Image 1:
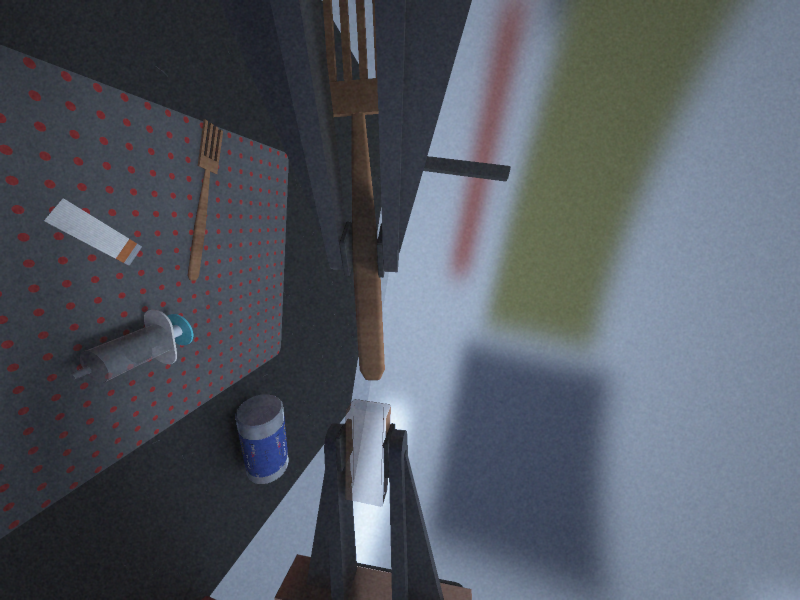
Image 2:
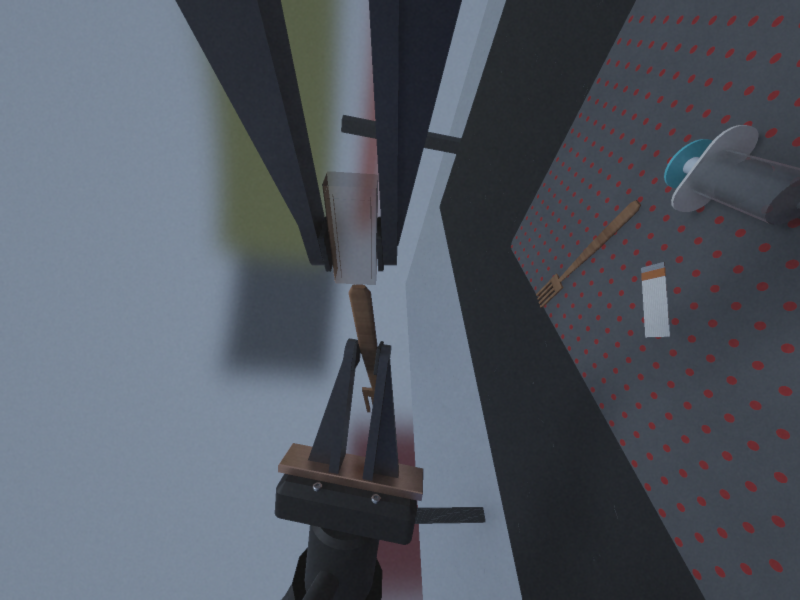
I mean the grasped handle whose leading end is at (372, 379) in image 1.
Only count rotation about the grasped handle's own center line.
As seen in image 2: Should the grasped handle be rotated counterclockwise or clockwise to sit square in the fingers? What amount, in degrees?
Clockwise, 3°
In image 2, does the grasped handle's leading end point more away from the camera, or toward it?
Toward
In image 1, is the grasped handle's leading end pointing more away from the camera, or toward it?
Away
